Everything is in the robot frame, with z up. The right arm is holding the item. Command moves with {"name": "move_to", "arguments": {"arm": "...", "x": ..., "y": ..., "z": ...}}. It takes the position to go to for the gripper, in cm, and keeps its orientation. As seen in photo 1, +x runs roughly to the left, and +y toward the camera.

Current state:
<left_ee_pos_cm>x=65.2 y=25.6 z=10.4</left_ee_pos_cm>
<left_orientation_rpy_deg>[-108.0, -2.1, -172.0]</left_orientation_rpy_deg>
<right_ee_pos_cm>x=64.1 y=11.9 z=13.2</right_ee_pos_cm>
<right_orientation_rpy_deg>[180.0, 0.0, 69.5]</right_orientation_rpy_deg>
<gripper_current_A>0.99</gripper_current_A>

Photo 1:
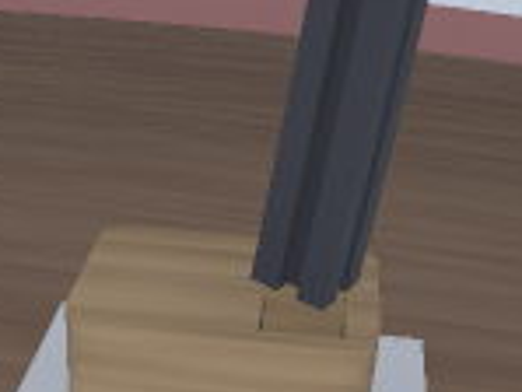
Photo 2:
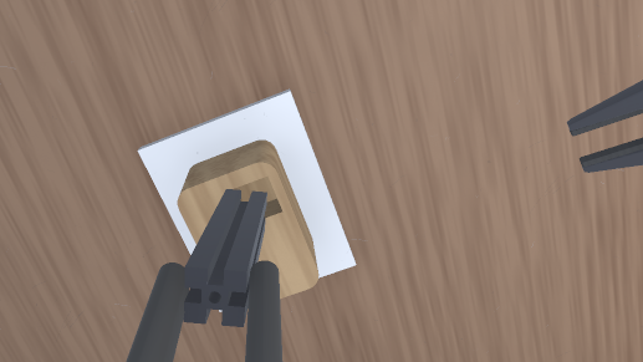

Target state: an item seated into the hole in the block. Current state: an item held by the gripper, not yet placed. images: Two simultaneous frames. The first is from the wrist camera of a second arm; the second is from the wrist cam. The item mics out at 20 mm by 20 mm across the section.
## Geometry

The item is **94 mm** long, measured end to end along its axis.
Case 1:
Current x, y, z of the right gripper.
x=64.1 y=11.9 z=13.2
